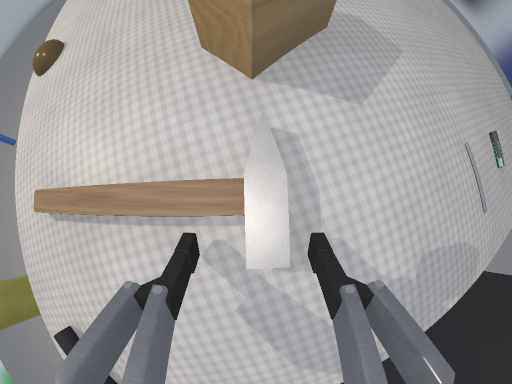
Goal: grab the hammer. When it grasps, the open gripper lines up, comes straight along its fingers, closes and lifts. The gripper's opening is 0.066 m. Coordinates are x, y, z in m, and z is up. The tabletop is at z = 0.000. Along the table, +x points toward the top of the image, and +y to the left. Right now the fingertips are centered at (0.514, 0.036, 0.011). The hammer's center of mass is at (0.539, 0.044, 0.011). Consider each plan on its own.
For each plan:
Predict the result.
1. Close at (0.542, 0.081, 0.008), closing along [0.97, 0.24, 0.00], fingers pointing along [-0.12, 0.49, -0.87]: It's held firmly, and lifts cleanly.
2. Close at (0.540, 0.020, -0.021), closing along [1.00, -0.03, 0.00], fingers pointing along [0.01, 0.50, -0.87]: A finger hits the table on the way in.
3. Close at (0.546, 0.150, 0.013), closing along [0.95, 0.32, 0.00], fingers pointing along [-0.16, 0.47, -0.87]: It swings in the fingers, since they grip too far from its center of mass.
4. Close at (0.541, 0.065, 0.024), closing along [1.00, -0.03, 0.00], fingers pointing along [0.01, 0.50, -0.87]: The fingers miss it, and close on air.
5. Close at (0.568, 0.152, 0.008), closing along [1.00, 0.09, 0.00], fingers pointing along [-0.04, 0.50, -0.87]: A finger hits the hammer on the way in.
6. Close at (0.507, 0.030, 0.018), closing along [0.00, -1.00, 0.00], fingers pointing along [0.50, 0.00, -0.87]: It's held firmly, and lifts cleanly.
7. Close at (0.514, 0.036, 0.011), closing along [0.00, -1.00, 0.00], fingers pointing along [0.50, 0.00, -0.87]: It's held firmly, and lifts cleanly.
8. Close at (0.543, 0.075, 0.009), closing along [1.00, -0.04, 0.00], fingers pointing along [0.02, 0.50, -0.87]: It's held firmly, and lifts cleanly.
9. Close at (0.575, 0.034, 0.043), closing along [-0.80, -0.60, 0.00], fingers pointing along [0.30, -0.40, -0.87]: The fingers miss it, and close on air.
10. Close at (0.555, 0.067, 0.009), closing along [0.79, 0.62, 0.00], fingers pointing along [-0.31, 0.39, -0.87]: A finger hits the hammer on the way in.
